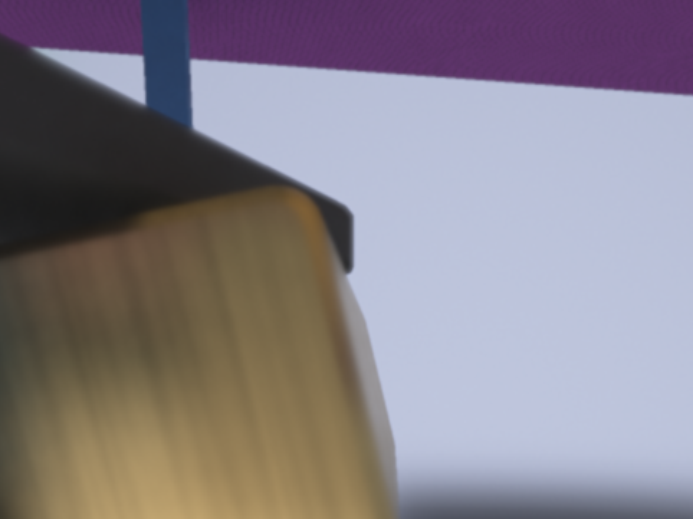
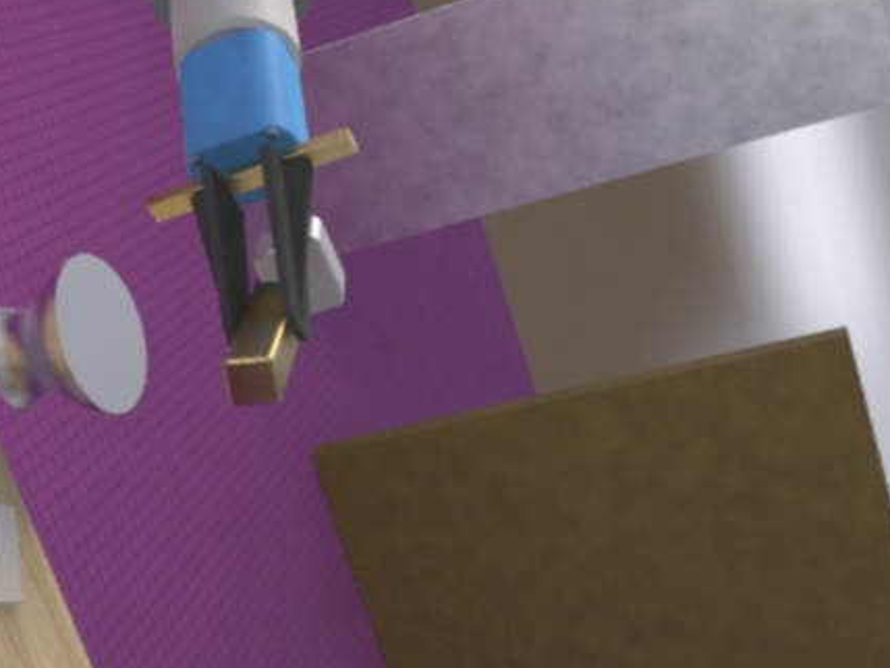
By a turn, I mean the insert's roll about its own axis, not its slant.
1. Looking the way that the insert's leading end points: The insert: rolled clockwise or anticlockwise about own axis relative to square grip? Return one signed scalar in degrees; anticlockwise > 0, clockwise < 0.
13.0
